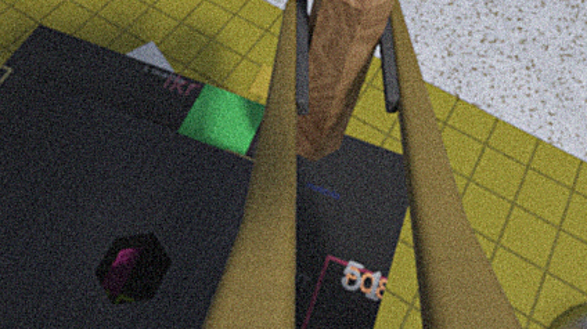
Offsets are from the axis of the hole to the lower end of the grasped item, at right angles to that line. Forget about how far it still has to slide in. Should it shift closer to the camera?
Yes

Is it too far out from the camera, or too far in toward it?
Too far out from the camera, 21 mm.

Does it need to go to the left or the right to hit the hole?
left

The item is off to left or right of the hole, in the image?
Right

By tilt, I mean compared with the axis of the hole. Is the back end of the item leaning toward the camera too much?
Yes

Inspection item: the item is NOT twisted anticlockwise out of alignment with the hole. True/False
False

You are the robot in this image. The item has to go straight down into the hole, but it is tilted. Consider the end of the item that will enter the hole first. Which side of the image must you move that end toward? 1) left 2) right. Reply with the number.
2
